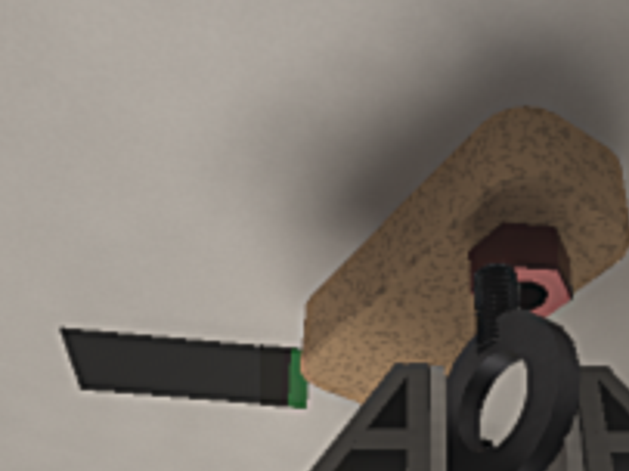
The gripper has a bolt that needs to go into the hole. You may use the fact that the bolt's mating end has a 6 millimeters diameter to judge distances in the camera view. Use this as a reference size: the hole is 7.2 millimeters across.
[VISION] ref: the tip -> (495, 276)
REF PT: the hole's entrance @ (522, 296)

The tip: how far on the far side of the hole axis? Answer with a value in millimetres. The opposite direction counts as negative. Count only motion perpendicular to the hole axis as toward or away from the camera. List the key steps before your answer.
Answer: Tip at (495, 276), hole at (522, 296)
Gap along the axis ≈ 0.4 mm
Pushed straight in, it lands at (495, 273)
Its miss has a component of 25.2 px toward the camera
Scale that way ≈ 4.61 px/mm
Offset = 25.2 / 4.61 = 5.5 mm
So: -5.5

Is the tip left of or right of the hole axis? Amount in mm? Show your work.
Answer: Tip at (495, 276), hole at (522, 296)
Gap along the axis ≈ 0.4 mm
Pushed straight in, it lands at (495, 273)
Its miss has a component of 25.3 px left
Scale that way ≈ 7.37 px/mm
Offset = 25.3 / 7.37 = 3.4 mm
So: 3.4 mm left
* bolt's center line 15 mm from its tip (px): (500, 370)
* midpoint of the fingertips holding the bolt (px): (495, 397)
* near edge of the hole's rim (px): (521, 280)
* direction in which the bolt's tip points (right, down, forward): [0.01, -0.87, 0.50]
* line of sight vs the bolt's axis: 51 deg
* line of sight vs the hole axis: 52 deg
